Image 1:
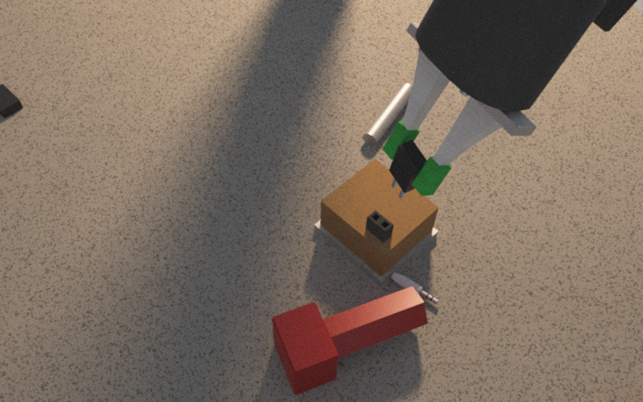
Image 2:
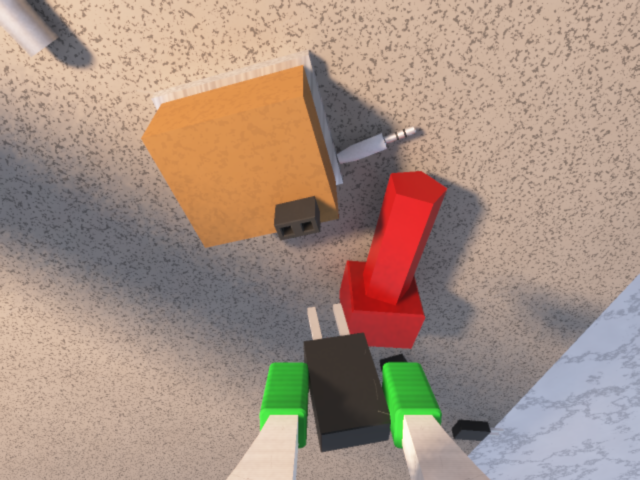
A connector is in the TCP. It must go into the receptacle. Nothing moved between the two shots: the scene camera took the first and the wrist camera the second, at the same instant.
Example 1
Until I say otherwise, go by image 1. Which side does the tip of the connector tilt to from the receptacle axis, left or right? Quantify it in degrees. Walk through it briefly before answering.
Tip at (397, 191)
30 mm back along its center line: (409, 164)
If it were straight, that would be at (403, 159)
The difference has a component of 6.7 px right
At about 1.81 px/mm, that's 6.7 / 1.81 = 3.7 mm
Its rear end leans asin(3.7 / 30) = 7° that way, so its tip points left
Final answer: Left, 7 deg
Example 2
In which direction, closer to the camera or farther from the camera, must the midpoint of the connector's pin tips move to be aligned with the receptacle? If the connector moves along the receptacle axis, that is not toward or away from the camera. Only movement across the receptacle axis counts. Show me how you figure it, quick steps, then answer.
Image 1: tip at (397, 191), receptacle at (380, 220)
Image 2: tip at (324, 308), receptacle at (297, 229)
Let g be the gap along the axis, d the offset away from image 1's camera, and s the offset to the right in image 1
s ≈ 7.3 mm
In image 1 it looks 18.6 mm out along the axis: 0.57 g + 0.82 d - 0.01 s = 18.6
In image 2 it looks 24.0 mm out along the axis: 0.64 g - 0.48 d - 0.6 s = 24.0
Solving: g = 40.4 mm, d = -5.3 mm
Final answer: Farther
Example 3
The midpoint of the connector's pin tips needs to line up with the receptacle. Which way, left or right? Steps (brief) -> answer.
Tip at (397, 191), receptacle at (380, 220)
Gap along the axis ≈ 40.5 mm
Pushed straight in, it lands at (390, 229)
Its miss has a component of 11.4 px right
Scale that way ≈ 1.57 px/mm
Offset = 11.4 / 1.57 = 7.3 mm
Final answer: Left
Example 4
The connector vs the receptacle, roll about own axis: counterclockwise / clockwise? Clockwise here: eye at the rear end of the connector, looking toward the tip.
Clockwise
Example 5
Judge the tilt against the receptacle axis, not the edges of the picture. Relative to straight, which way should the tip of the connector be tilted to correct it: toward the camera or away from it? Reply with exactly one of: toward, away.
toward
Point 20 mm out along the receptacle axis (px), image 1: (383, 202)
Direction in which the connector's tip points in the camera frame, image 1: [-0.12, 0.48, 0.87]
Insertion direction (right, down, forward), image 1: [-0.02, 0.59, 0.81]
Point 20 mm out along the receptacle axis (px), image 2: (296, 266)
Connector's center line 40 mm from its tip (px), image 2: (355, 433)
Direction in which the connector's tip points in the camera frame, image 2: [-0.18, -0.62, 0.76]
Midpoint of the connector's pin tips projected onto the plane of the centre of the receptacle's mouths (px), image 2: (320, 224)
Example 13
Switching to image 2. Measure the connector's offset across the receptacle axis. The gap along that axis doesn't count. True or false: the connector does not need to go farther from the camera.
False
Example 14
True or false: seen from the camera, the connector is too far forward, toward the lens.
True
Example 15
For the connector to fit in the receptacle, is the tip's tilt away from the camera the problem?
Yes
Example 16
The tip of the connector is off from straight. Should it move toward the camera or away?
toward
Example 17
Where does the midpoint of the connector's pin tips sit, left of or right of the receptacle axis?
Right
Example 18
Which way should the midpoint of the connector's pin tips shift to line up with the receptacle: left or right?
Left
